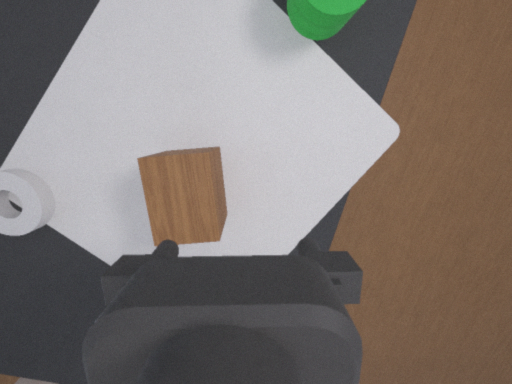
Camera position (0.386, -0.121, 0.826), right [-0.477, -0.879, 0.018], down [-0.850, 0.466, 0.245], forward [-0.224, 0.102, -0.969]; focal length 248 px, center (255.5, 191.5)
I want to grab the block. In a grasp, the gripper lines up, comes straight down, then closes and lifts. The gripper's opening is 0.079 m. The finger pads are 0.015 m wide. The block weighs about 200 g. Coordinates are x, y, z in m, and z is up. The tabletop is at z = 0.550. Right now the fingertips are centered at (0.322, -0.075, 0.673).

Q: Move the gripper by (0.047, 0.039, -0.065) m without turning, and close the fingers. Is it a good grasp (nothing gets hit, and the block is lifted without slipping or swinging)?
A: Yes

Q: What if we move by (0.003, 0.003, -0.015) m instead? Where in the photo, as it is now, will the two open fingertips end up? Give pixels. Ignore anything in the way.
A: (178, 238) and (287, 237)

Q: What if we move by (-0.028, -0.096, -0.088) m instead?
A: (300, 187) and (379, 186)

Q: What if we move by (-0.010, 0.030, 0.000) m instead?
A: (151, 280) and (264, 278)

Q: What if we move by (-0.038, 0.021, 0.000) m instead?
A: (183, 304) and (294, 302)

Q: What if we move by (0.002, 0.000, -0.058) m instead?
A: (196, 217) and (284, 215)

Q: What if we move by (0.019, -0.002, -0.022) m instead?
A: (176, 213) and (283, 212)

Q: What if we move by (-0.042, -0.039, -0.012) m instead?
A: (259, 263) and (365, 262)

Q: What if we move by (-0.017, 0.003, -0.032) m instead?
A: (199, 249) and (296, 247)
